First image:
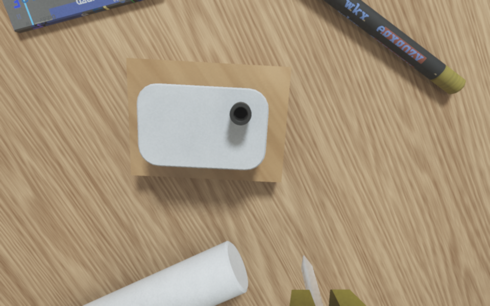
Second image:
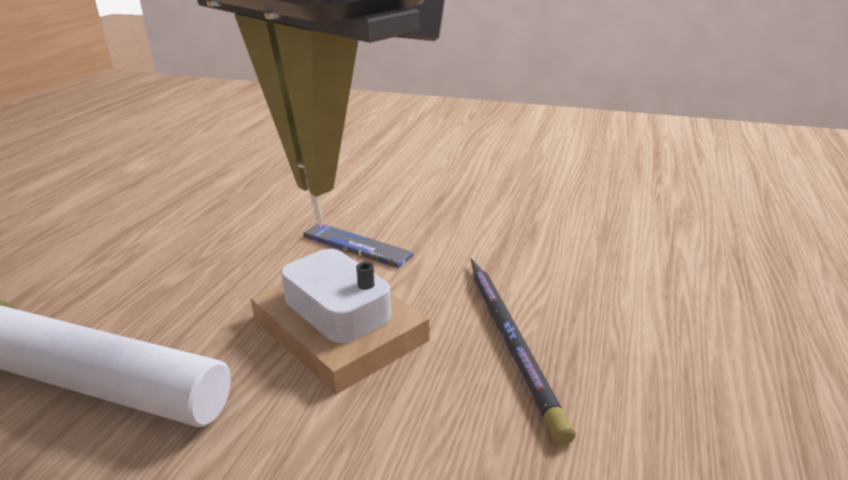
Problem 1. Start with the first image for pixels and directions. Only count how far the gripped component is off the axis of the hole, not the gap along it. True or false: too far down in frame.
True
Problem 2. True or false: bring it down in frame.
False
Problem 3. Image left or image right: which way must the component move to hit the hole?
Image left
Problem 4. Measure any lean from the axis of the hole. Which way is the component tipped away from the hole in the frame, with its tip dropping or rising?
rising
